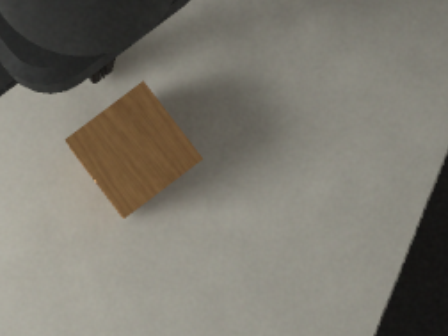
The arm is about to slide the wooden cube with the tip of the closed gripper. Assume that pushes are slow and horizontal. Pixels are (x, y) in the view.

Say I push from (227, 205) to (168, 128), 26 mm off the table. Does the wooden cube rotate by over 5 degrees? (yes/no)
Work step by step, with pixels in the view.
In the view, it goes mostly up.
The center of mass is at (132, 154).
The push's line passes right of the center of mass.
Pushing up, right of the center of mass, turns it counterclockwise.
Answer: yes
